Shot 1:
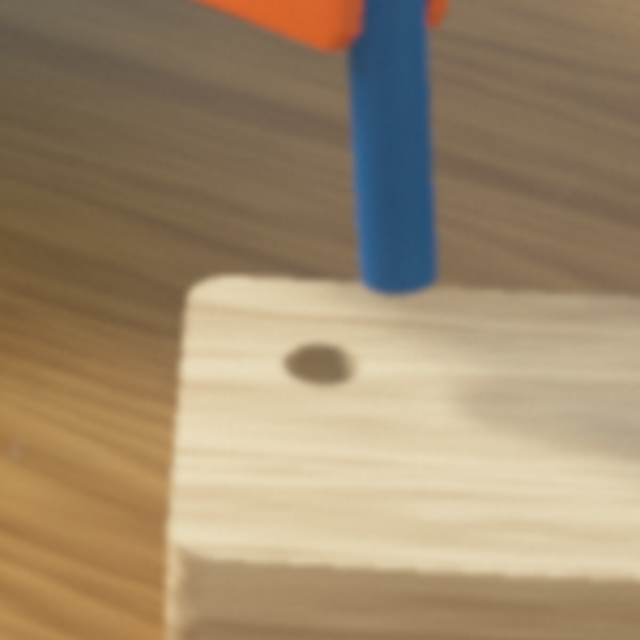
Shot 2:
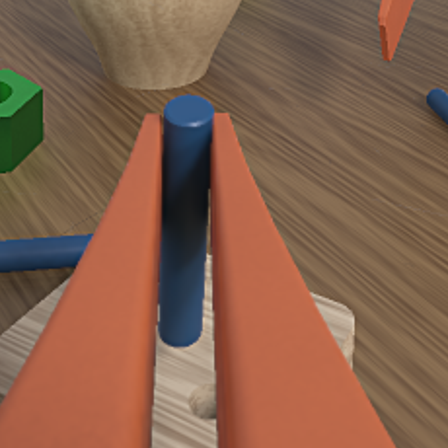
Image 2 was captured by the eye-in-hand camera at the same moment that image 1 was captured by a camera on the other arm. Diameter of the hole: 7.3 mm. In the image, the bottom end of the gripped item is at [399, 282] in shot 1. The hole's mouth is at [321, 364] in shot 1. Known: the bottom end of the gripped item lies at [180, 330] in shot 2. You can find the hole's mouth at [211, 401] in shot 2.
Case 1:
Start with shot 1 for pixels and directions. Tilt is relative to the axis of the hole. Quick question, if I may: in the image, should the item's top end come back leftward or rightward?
It should come back 8° rightward.
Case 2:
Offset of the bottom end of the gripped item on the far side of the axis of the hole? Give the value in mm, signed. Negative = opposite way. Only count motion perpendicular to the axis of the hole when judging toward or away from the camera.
-0.4
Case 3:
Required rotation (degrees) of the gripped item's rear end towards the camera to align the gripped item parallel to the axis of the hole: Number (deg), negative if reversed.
+8
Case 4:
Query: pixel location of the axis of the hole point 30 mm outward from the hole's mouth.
[343, 64]
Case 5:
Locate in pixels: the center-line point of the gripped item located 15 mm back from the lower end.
[391, 121]
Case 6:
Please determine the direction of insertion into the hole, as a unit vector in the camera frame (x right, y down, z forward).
[-0.05, 0.78, 0.62]
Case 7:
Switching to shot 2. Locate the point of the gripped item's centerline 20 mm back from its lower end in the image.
[184, 232]
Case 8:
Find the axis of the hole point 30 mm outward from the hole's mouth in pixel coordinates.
[214, 228]
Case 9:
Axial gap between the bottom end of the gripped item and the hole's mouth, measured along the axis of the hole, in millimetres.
9.5 mm
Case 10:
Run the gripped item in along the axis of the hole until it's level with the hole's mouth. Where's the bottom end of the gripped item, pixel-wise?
[179, 382]
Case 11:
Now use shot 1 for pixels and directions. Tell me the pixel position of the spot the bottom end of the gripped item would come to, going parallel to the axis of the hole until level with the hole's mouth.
[391, 372]
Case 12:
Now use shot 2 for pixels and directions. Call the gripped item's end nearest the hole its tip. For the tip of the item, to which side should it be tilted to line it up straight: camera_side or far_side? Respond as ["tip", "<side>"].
["tip", "camera_side"]
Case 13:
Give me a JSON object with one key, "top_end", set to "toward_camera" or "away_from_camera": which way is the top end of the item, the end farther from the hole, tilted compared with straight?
{"top_end": "toward_camera"}
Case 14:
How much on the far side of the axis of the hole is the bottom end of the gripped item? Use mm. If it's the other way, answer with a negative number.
+4.1
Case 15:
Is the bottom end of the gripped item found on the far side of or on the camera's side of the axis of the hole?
Far side
